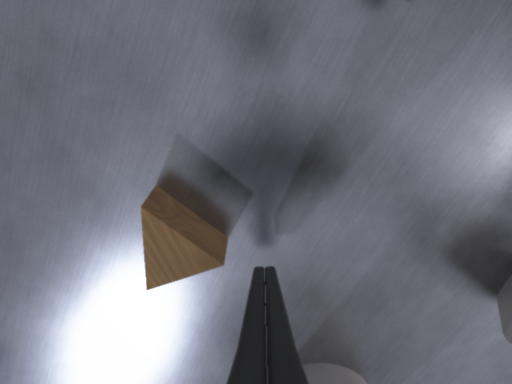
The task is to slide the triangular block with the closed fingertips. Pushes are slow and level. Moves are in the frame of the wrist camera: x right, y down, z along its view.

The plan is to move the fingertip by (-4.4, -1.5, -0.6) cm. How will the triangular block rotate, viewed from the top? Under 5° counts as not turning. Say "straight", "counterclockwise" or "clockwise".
counterclockwise
